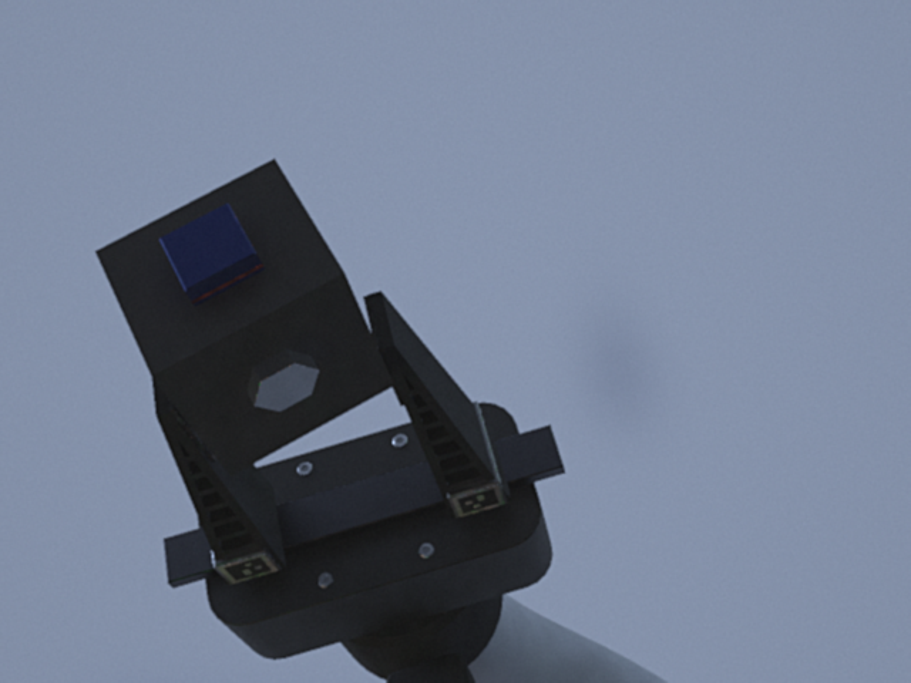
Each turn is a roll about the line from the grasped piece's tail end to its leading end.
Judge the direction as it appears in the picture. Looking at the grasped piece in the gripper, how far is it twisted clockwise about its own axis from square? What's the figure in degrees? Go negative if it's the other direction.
-15
